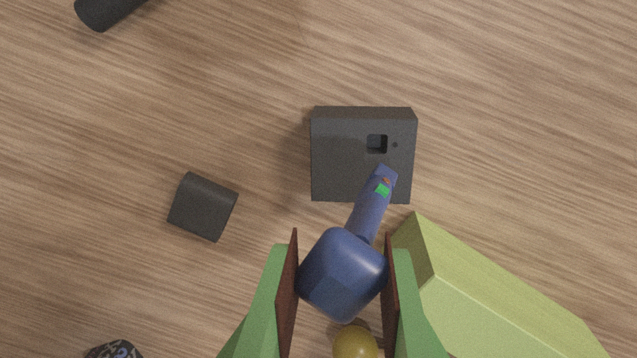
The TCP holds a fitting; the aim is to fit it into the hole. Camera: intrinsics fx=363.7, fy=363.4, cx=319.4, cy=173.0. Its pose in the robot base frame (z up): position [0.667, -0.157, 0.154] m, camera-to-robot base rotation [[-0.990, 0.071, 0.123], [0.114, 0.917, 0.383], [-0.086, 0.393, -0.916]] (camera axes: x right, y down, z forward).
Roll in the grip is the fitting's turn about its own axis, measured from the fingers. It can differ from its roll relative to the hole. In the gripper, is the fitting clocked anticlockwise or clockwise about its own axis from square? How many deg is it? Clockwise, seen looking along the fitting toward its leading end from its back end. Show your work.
Across its leading end, its midline runs from (376, 169) to (391, 179)
Square in the fingers, that would run from (374, 173) to (392, 175)
So it's rolled about 30° clockwise
So: clockwise, 30°
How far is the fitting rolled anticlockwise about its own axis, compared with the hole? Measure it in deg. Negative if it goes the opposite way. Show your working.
Across its leading end, its midline runs from (376, 169) to (391, 179)
Matched to the hole, that would run from (374, 173) to (392, 175)
So it's rolled about 30° clockwise
So: -30
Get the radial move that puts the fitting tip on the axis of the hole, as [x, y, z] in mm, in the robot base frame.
[0.5, -1.2, 0.0]
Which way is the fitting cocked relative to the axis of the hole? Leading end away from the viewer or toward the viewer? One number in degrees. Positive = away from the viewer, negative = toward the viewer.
+3
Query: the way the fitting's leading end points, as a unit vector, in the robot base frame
[-0.23, 0.03, -0.97]
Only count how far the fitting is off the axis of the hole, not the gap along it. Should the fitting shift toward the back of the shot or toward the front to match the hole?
Toward the front
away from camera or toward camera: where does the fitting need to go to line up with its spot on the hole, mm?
toward camera, 1.2 mm
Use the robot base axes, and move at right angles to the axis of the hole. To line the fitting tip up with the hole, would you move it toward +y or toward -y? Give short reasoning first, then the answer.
Move to the right ≈ -0.4 mm, along [-0.99, -0.12, 0.00]
Move away from the viewer ≈ -1.2 mm, along [-0.12, 0.99, 0.00]
y: -0.4 × -0.12 + -1.2 × 0.99 = -1.1 mm
So: -y
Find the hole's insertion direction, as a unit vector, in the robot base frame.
[0.00, 0.00, -1.00]
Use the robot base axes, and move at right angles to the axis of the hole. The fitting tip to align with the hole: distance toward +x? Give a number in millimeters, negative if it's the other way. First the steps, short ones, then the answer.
Move to the right ≈ -0.4 mm, along [-0.99, -0.12, 0.00]
Move away from the viewer ≈ -1.2 mm, along [-0.12, 0.99, 0.00]
x: -0.4 × -0.99 + -1.2 × -0.12 = 0.5 mm
So: +0.5
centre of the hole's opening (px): (376, 144)
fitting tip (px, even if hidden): (383, 174)
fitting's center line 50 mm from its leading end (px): (341, 271)
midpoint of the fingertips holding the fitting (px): (340, 263)
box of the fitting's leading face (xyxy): [371, 163, 396, 186]
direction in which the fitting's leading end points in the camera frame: [0.32, -0.37, 0.87]
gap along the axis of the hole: 26.9 mm
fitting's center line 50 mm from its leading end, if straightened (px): (403, 280)
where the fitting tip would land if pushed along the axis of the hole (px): (378, 147)
